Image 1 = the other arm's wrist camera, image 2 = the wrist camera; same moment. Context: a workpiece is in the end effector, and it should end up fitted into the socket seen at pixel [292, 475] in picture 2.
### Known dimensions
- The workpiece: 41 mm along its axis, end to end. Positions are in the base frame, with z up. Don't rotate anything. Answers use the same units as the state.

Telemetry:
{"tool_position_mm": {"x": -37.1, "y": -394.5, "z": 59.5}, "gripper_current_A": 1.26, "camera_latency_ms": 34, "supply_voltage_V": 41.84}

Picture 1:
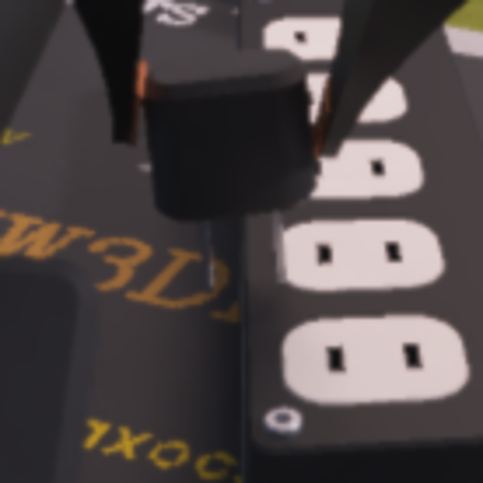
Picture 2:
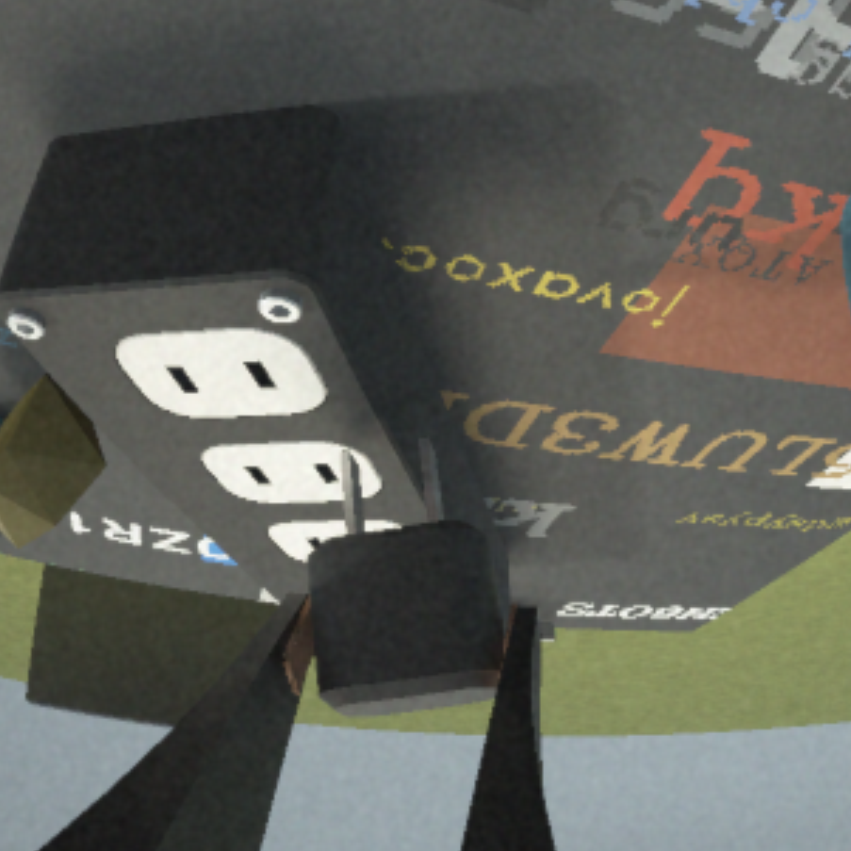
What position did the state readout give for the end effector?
{"x": -37.1, "y": -394.5, "z": 59.5}
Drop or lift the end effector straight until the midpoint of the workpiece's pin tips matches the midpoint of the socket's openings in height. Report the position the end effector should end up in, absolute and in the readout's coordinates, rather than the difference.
{"x": -37.1, "y": -394.5, "z": 56.9}
